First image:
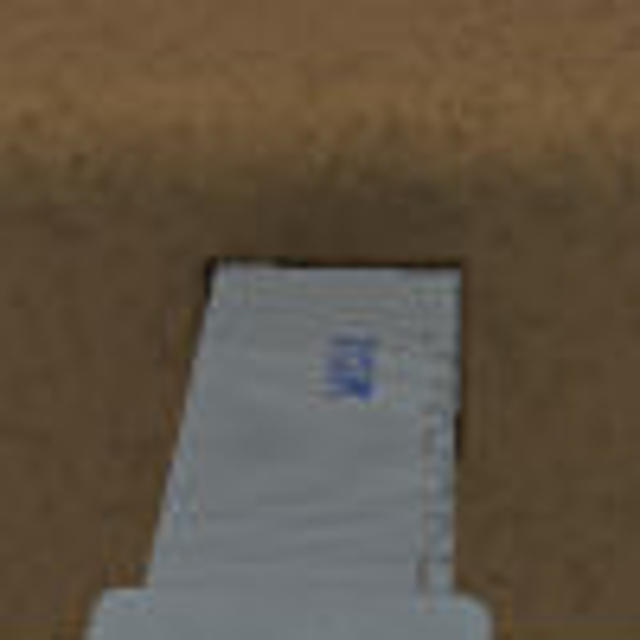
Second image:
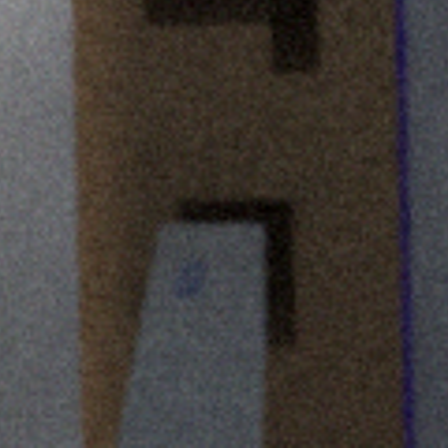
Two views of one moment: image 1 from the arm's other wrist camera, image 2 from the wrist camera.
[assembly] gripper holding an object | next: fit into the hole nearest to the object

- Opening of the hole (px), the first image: (331, 363)
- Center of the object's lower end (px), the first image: (336, 357)
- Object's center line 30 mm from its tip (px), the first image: (309, 588)
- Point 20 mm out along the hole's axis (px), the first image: (315, 505)
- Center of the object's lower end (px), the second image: (212, 292)
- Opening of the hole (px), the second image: (237, 276)
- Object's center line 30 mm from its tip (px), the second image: (197, 428)
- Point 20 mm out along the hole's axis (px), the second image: (231, 357)
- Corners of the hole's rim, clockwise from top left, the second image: (179, 203), (292, 201), (295, 349), (182, 352)
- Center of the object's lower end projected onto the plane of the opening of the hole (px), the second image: (214, 272)
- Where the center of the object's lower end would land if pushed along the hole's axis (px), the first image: (340, 323)
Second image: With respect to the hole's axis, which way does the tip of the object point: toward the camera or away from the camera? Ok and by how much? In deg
Toward, 0.2°
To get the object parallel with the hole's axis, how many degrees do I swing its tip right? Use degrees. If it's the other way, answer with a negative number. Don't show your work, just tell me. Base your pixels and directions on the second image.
-0.2
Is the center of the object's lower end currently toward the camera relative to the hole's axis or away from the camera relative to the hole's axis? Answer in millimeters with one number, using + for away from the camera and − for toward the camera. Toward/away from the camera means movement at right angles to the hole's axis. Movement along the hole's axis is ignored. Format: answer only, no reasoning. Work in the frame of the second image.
-0.3
